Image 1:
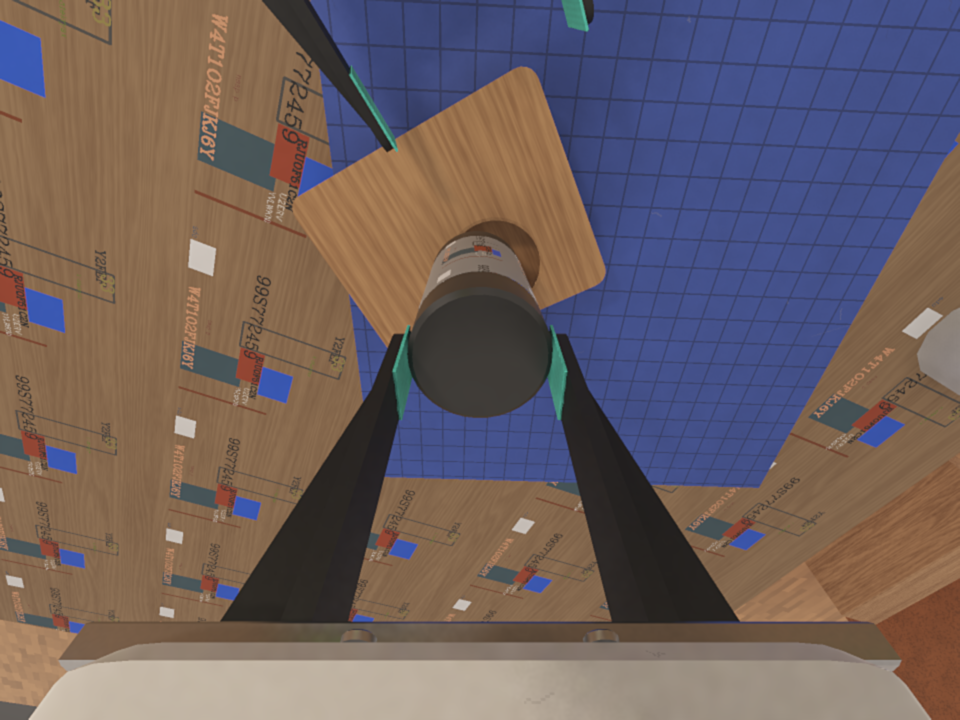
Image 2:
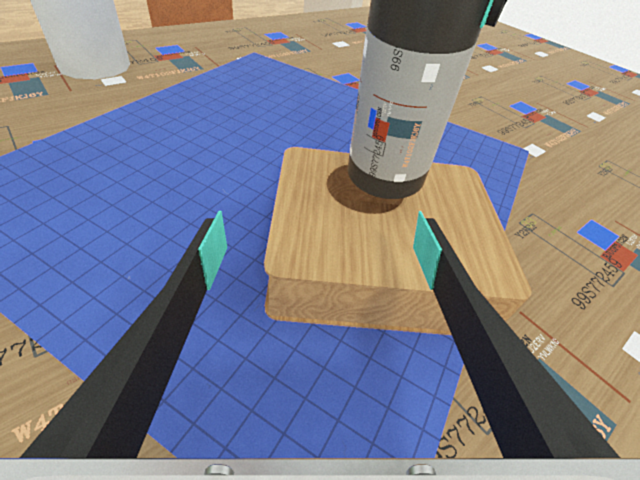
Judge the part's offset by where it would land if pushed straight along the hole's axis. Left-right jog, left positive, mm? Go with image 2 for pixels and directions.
10.9 mm

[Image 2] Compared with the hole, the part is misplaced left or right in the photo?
Right

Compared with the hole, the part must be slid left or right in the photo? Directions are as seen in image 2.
Left

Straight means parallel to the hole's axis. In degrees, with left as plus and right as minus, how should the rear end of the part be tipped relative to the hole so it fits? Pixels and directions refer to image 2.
-2°

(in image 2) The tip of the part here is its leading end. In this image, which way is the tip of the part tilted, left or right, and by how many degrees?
Right, 2 degrees

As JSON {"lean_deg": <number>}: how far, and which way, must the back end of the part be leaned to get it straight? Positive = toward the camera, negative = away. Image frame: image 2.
{"lean_deg": -5}

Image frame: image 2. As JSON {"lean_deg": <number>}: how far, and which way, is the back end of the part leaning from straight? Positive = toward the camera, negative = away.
{"lean_deg": 5}

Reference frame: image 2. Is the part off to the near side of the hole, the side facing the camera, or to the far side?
near

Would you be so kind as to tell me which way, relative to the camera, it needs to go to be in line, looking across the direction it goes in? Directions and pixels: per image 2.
Away from the camera

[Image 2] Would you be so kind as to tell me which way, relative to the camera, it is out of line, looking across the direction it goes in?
Toward the camera
